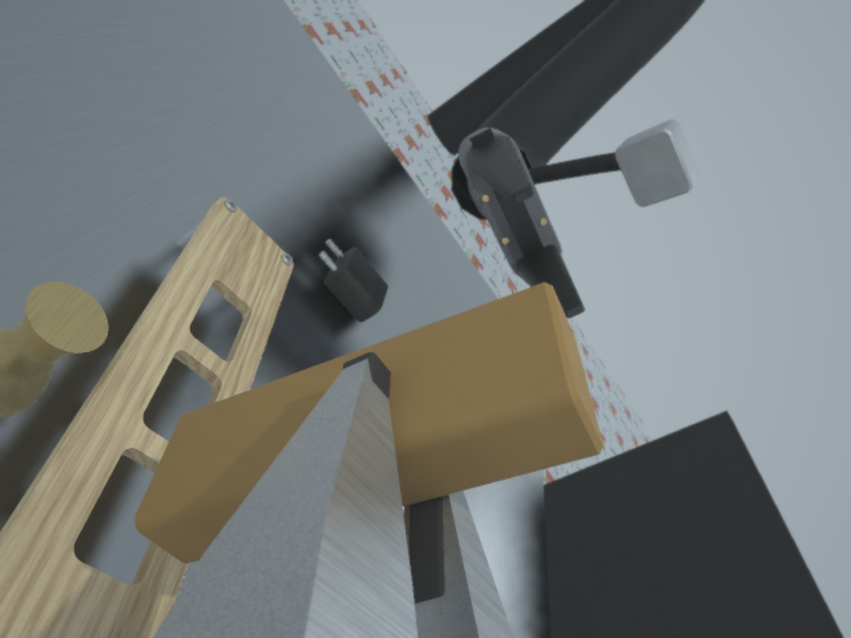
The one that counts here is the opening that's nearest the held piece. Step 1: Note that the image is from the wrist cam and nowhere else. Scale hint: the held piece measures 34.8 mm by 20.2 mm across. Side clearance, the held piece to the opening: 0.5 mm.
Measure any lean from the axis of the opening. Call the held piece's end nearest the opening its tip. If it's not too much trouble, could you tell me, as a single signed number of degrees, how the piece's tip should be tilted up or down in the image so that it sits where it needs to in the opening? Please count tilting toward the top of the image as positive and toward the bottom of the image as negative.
-9.2°

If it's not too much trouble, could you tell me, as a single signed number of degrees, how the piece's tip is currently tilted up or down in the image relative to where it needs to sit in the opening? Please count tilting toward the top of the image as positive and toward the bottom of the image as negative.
+9.2°

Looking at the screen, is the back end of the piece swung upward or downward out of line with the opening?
downward

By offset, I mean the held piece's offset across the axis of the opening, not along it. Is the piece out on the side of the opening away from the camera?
No

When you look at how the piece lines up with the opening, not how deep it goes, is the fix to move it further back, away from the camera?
Yes

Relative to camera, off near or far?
Near

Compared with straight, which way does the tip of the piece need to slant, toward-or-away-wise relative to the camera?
Away from the camera

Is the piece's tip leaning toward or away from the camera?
It's leaning toward the camera.

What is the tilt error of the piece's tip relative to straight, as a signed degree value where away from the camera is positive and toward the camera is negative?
-5.2°
